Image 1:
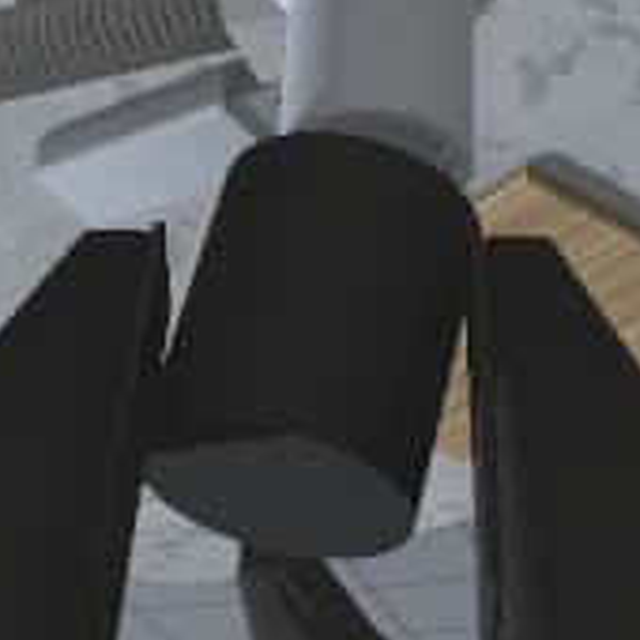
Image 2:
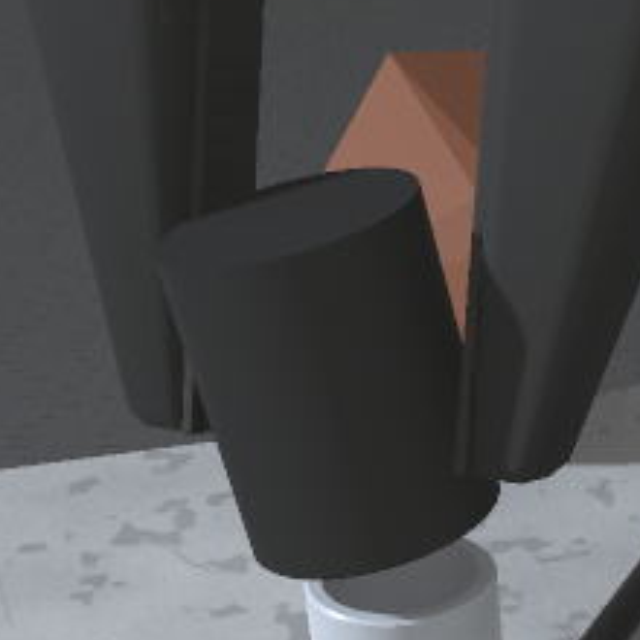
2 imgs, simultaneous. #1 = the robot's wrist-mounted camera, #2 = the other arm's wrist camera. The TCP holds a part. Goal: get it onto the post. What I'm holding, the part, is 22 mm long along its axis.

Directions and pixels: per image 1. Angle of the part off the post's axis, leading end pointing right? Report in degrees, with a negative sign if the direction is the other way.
11
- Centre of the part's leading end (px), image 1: (353, 211)
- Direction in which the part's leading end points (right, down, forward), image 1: [0.22, -0.75, 0.62]
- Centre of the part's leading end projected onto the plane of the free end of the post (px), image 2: (383, 569)
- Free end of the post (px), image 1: (375, 168)
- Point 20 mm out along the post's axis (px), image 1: (366, 424)
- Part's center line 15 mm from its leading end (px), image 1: (299, 401)
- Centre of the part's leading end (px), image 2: (377, 521)
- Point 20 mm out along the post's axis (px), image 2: (371, 302)
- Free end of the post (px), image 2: (400, 573)
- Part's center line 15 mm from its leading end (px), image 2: (316, 316)
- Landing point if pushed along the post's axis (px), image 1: (355, 166)
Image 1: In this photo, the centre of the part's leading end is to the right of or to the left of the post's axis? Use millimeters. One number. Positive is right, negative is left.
-1
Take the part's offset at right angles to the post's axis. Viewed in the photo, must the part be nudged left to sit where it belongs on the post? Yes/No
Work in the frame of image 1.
No
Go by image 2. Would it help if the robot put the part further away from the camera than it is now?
No
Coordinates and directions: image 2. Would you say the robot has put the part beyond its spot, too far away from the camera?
Yes
